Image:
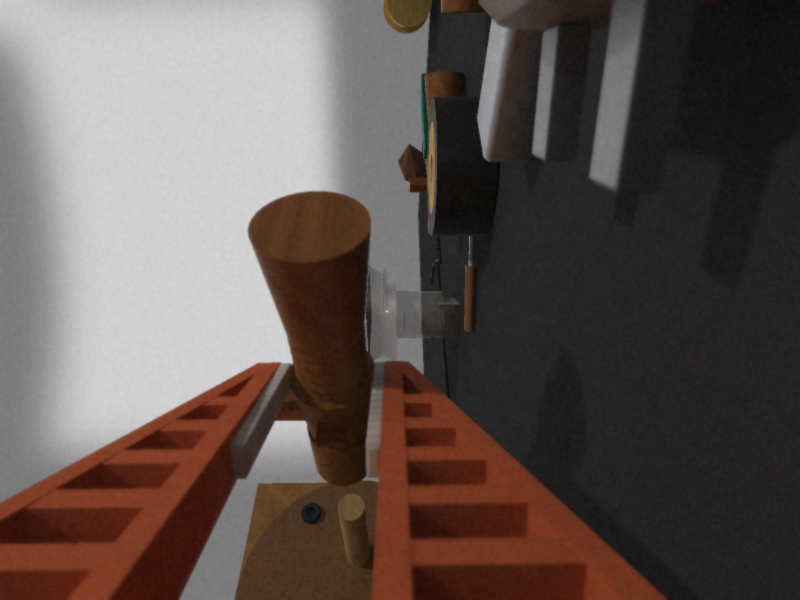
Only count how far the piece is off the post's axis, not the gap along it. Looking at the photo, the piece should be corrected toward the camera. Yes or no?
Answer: Yes
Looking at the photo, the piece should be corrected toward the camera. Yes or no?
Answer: Yes
